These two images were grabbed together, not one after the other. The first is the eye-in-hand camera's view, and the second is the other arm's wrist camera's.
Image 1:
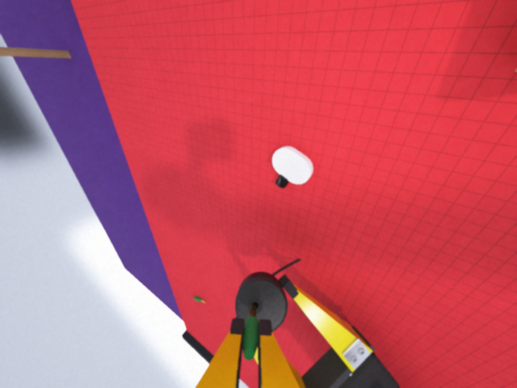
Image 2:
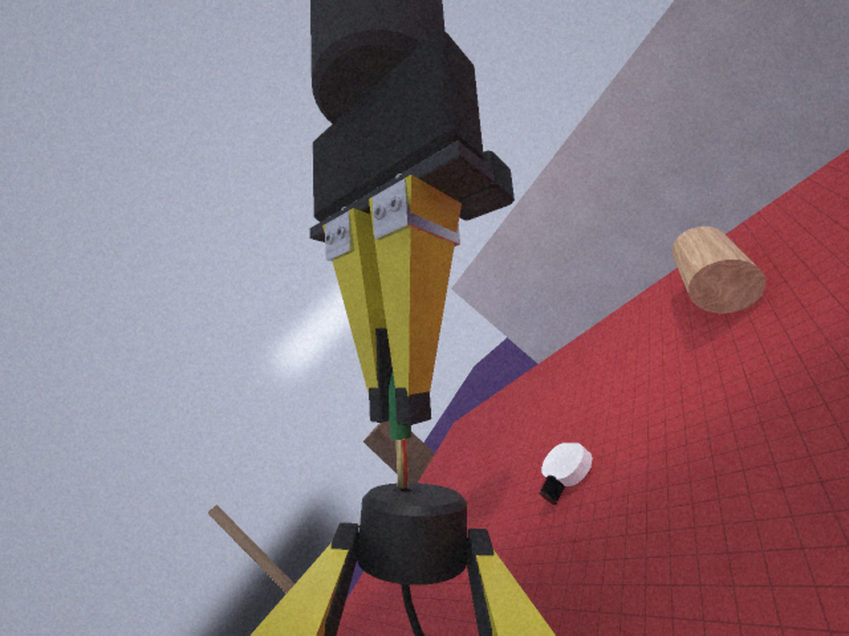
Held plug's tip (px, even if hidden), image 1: (253,307)
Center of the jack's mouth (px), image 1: (255,305)
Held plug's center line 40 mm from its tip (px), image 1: (249,350)
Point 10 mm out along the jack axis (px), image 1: (255,311)
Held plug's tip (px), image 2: (403,488)
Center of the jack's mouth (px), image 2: (406,490)
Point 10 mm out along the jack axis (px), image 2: (408,461)
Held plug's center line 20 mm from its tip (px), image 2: (400,431)
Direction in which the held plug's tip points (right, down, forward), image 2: [0.06, 0.98, -0.21]
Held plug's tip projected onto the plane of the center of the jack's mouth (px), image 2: (403,490)
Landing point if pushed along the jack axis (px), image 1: (253,306)

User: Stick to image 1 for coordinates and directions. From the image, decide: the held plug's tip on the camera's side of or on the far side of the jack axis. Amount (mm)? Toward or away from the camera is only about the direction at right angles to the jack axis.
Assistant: Far side, 0.8 mm

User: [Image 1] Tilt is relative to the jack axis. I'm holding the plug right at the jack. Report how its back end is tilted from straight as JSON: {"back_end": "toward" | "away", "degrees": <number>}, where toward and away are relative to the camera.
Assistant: {"back_end": "away", "degrees": 7.5}
